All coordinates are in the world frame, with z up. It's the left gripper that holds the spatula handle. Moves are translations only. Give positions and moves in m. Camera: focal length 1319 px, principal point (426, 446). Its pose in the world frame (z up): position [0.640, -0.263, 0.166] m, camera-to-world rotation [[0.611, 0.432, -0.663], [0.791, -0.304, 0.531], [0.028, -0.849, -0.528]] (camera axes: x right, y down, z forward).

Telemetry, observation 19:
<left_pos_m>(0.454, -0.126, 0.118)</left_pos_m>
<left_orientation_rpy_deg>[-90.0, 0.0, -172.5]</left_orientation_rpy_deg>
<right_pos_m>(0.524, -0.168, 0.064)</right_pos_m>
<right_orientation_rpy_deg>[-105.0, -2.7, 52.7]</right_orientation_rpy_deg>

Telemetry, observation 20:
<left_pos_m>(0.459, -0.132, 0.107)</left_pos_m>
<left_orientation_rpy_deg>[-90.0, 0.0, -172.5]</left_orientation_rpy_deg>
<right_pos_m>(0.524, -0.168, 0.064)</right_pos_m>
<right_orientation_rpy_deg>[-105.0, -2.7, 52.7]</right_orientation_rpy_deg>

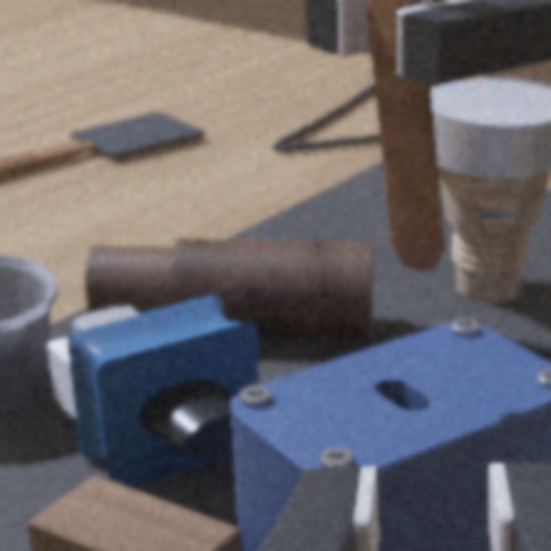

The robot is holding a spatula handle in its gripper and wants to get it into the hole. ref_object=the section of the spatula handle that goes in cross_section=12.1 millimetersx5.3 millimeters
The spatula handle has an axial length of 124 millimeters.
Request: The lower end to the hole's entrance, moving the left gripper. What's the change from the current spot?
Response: (0.000, -0.004, -0.026)
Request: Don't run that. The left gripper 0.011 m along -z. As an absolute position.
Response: (0.459, -0.132, 0.096)
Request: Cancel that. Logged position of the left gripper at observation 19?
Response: (0.454, -0.126, 0.118)
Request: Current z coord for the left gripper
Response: 0.107
